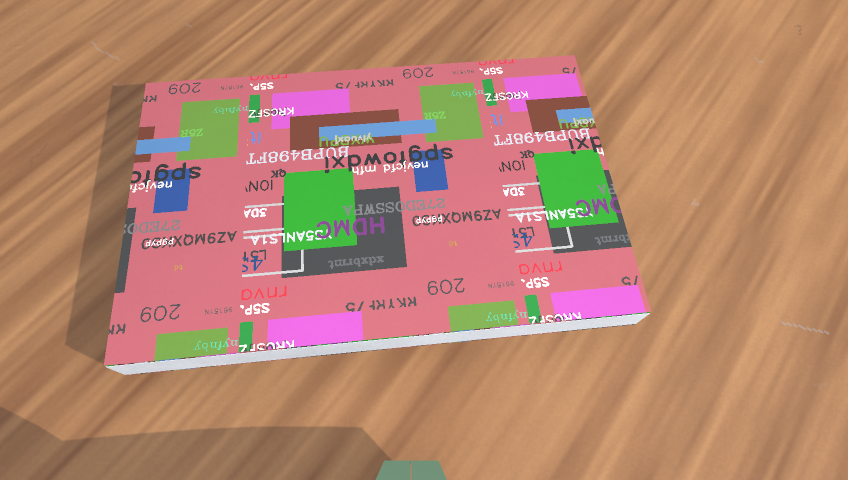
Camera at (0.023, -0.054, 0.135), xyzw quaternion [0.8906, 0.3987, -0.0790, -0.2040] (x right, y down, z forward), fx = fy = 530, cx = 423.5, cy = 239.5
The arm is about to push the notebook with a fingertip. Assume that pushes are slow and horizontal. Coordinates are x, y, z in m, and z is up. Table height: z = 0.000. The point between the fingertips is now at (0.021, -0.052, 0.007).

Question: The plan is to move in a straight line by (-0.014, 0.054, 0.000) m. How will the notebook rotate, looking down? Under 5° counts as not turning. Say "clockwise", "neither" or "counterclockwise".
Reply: counterclockwise
